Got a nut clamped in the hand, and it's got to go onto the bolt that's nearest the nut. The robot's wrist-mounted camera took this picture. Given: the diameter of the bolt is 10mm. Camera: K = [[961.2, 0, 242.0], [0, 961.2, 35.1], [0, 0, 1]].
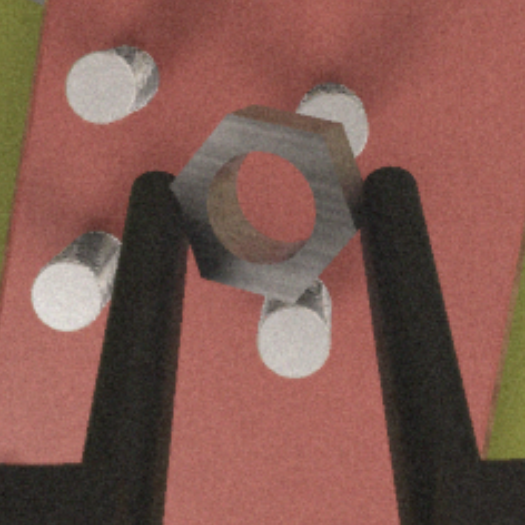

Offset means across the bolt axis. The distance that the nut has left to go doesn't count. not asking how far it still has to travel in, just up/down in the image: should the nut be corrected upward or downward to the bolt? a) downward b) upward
b
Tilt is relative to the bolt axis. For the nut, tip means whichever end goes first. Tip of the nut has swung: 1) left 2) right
2
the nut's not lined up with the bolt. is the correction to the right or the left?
to the right
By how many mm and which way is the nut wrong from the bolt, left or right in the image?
4.5 mm left
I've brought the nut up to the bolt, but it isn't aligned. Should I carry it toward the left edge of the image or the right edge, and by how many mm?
The right edge, 4.5 mm
